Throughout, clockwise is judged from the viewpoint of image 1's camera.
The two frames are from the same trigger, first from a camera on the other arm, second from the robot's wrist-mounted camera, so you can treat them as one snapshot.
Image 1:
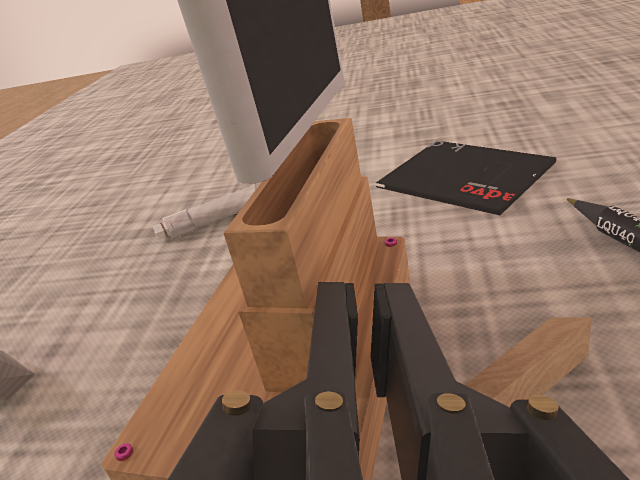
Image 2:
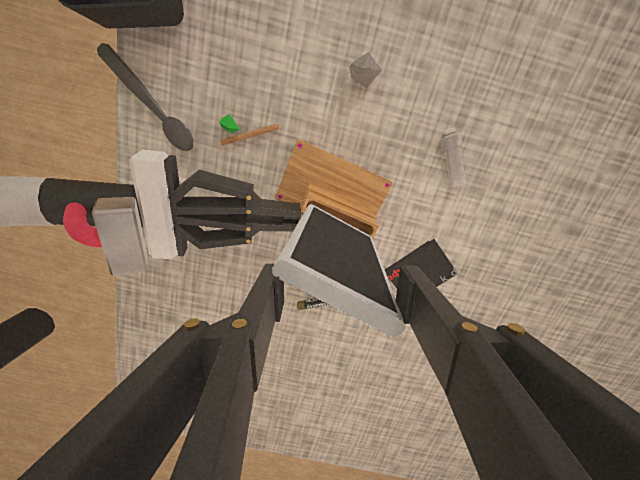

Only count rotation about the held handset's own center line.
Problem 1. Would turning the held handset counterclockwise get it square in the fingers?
yes
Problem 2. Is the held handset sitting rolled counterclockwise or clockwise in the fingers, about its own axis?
clockwise
